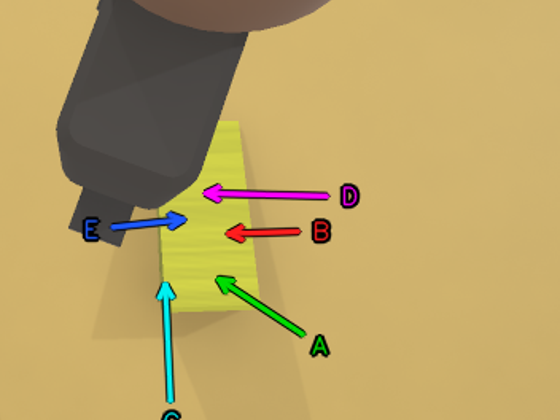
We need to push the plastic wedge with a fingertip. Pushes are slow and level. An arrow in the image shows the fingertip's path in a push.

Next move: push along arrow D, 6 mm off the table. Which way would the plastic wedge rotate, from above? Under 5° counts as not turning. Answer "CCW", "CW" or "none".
CCW
